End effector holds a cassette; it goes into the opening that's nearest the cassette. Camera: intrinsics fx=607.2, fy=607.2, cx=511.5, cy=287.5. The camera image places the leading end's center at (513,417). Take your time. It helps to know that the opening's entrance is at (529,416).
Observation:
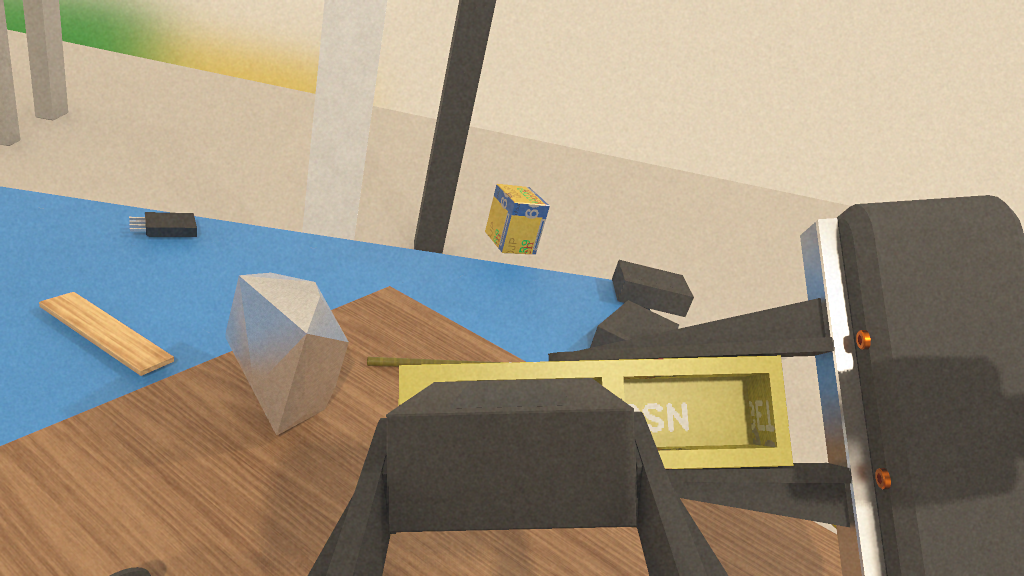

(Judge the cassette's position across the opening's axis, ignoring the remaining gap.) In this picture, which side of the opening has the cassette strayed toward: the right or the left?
It has strayed toward the left.
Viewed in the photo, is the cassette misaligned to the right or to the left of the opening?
Left
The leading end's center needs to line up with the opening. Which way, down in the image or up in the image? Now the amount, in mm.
0 mm
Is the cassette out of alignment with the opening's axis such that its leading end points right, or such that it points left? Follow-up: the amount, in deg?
Right, 1°
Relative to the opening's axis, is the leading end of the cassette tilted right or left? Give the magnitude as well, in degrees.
Right, 1°
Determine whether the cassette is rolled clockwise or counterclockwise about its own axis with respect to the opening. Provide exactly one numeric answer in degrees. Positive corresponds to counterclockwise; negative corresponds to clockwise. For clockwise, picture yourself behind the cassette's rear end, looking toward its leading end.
0
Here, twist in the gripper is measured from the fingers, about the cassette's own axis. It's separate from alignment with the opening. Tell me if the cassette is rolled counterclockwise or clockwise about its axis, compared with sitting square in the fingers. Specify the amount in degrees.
0°
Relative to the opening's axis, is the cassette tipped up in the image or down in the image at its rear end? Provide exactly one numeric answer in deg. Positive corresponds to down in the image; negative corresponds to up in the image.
8
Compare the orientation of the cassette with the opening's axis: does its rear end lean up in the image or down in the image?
Down
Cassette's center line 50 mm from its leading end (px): (511,468)
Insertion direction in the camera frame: [0.00, 0.20, 0.98]
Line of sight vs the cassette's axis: 9°
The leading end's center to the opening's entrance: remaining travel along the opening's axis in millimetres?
Can't tell exactly from nearly end-on: roughly 6 to 23 mm. A side view would help.
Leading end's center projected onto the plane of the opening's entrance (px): (513,416)
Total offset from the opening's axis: 4 mm
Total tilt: 8°
